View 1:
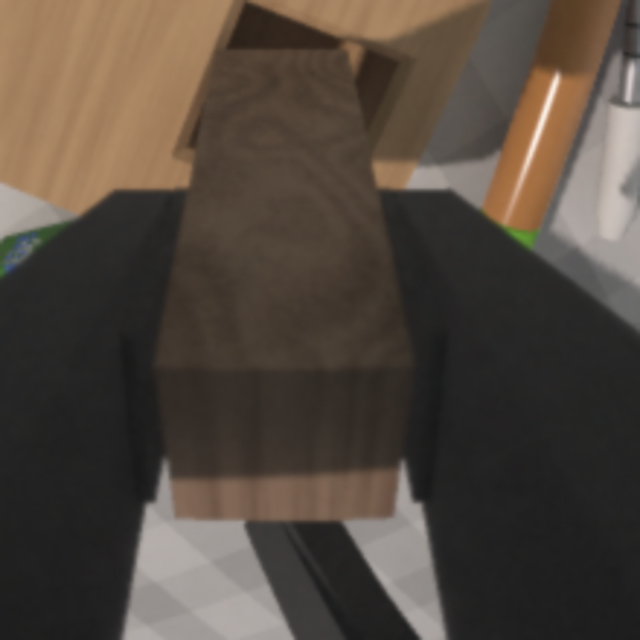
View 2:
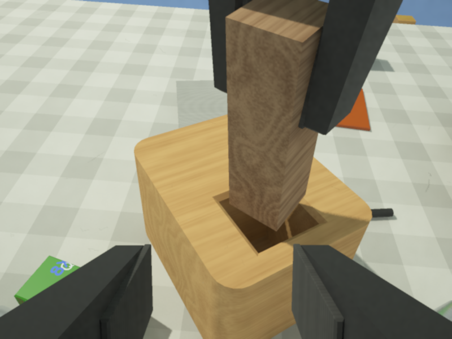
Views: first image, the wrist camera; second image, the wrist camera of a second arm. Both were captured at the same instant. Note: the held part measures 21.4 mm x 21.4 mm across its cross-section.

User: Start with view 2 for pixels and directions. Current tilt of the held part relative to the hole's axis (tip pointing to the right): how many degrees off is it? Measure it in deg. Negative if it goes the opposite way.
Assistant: 3
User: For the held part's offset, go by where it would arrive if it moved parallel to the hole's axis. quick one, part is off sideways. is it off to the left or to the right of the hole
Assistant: to the left
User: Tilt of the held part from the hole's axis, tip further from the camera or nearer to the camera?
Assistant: further
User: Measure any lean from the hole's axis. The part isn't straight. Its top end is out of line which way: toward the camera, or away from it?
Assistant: toward
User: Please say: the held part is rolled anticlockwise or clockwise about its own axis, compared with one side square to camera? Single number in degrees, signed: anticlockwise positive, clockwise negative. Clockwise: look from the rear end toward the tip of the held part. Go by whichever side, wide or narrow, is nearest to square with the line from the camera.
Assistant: -29
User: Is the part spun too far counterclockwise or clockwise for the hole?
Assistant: Counterclockwise
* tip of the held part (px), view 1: [281, 109]
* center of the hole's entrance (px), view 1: [291, 109]
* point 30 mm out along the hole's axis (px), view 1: [294, 178]
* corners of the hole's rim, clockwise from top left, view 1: [244, 2], [401, 64], [335, 207], [184, 151]
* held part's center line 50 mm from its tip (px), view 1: [283, 294]
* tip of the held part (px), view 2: [267, 199]
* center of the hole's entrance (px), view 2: [268, 209]
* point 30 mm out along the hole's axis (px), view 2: [279, 149]
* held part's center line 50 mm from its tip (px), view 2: [278, 92]
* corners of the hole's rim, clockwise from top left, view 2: [218, 198], [276, 175], [320, 220], [259, 250]
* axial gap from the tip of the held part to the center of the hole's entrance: 3.6 mm
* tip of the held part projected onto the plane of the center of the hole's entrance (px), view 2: [266, 205]
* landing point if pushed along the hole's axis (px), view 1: [281, 102]
